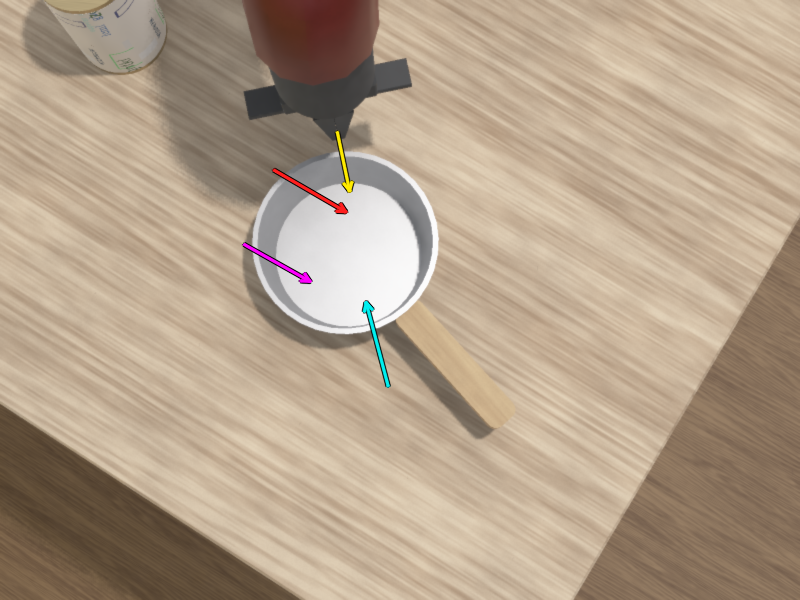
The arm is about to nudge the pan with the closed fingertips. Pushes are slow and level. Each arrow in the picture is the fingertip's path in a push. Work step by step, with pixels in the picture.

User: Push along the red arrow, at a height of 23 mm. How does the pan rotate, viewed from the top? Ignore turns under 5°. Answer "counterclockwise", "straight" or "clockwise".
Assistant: Center of mass: [354, 257]
Path: [274, 170] to [345, 211]
Looking along the push, its line passes 25 mm left of the center of mass.
Pushing on the left turns it clockwise.
Answer: clockwise
